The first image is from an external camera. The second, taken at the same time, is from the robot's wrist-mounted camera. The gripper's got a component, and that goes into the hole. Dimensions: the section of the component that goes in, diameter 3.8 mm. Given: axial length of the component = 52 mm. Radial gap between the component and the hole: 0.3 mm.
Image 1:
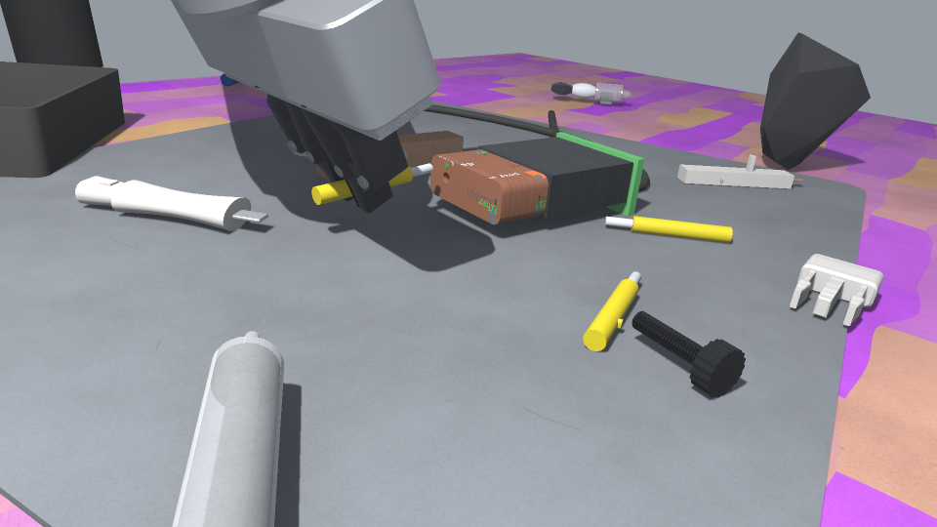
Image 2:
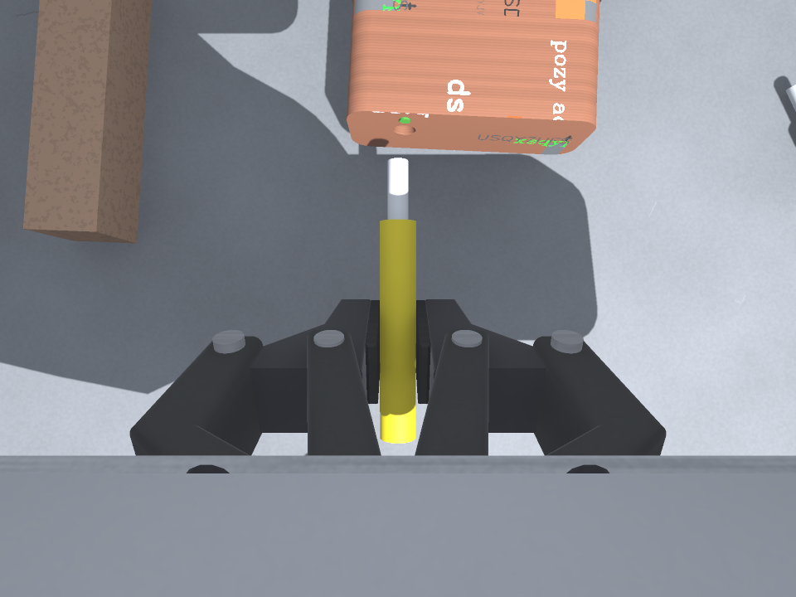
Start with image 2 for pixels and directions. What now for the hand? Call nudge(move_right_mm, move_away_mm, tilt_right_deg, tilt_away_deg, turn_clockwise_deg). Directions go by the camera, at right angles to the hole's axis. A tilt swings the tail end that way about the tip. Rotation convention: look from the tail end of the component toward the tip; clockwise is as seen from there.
nudge(1.0, 4.8, -3, -4, 0)
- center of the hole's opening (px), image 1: x=446, y=177
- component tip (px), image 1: x=430, y=167
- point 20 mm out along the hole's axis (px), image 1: x=405, y=183
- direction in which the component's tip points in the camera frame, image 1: [0.76, -0.28, 0.58]
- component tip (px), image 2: x=397, y=160
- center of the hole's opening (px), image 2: x=404, y=130
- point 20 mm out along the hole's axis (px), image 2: x=399, y=231
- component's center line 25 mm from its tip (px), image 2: x=397, y=295
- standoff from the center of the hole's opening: 0.77 cm
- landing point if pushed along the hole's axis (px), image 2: x=399, y=119
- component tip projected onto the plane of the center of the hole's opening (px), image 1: x=445, y=165
